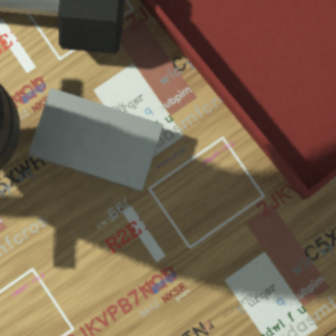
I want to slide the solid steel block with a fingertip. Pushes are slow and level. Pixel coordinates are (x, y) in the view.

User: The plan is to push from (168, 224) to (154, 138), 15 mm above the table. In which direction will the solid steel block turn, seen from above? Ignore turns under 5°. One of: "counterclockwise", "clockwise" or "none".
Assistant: counterclockwise

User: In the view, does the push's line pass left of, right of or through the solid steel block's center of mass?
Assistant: Right of it

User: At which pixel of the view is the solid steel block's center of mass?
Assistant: (96, 140)

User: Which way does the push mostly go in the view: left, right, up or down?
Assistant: up
